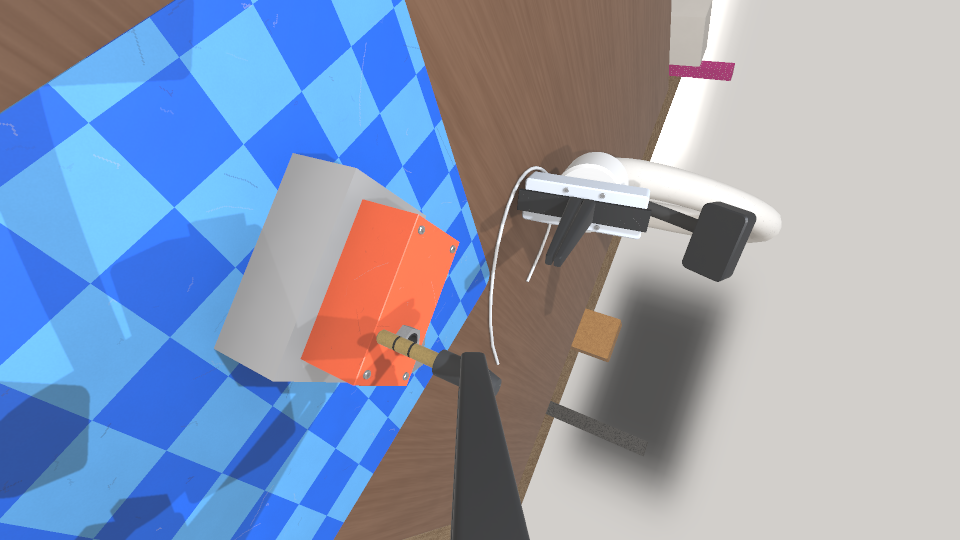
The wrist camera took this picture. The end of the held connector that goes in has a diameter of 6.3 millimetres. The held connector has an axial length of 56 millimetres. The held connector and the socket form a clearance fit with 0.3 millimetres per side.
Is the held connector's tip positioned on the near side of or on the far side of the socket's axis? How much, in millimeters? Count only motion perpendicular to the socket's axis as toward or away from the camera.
Near side, 28.2 mm

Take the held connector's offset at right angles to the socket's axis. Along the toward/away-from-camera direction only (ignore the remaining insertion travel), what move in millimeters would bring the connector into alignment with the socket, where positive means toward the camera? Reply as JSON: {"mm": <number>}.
{"mm": -28.2}

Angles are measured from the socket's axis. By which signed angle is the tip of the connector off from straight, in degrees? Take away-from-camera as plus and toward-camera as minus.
-3°

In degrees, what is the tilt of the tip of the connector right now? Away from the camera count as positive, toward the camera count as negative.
-3°

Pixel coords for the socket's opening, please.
[411, 342]

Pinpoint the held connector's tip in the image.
[379, 335]

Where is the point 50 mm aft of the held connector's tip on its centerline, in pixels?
[484, 382]

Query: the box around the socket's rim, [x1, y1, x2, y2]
[407, 335, 416, 349]

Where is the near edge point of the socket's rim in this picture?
[408, 340]

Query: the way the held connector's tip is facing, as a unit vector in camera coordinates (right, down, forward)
[-0.87, -0.30, 0.39]

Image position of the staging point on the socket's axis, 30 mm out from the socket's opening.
[465, 364]

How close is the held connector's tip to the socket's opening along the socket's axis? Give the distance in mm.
1.2 mm

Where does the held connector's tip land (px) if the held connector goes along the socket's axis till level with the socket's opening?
[377, 334]
